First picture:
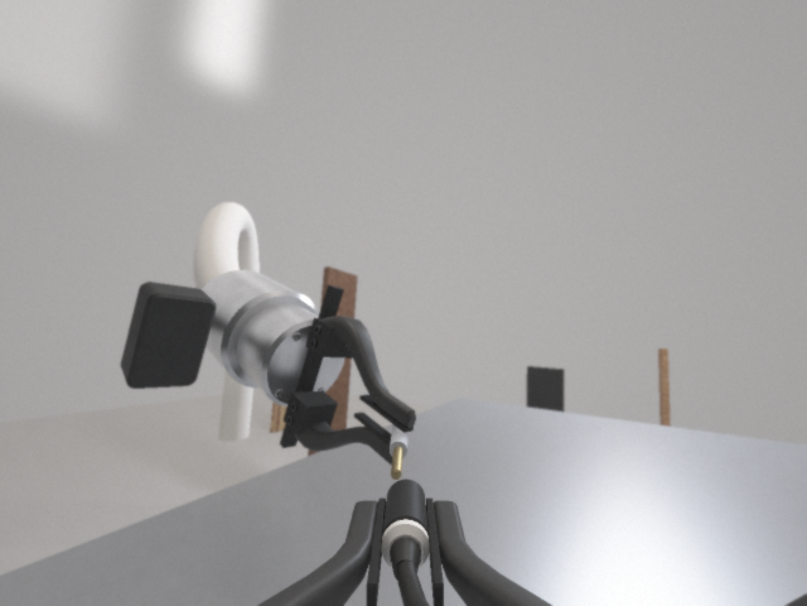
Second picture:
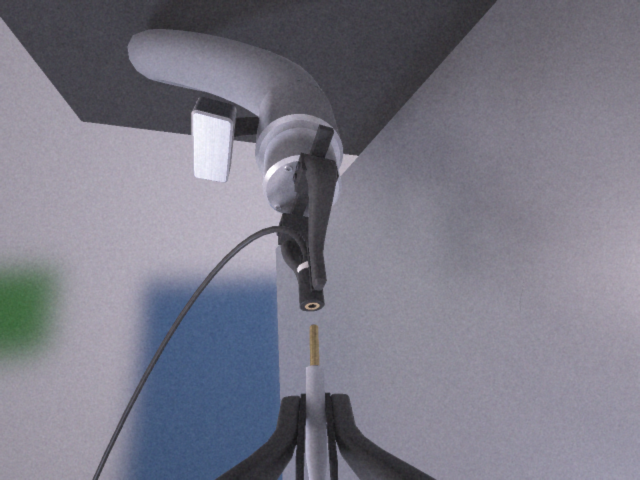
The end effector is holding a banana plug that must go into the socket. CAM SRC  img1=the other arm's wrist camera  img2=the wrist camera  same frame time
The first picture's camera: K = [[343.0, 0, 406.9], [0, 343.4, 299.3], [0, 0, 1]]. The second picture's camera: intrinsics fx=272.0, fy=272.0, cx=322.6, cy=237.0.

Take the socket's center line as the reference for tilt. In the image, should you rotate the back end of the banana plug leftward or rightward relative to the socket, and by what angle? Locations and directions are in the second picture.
Rightward, 4°
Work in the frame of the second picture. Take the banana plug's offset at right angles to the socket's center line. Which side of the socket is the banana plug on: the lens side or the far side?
the lens side
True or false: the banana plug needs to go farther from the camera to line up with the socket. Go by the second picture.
True
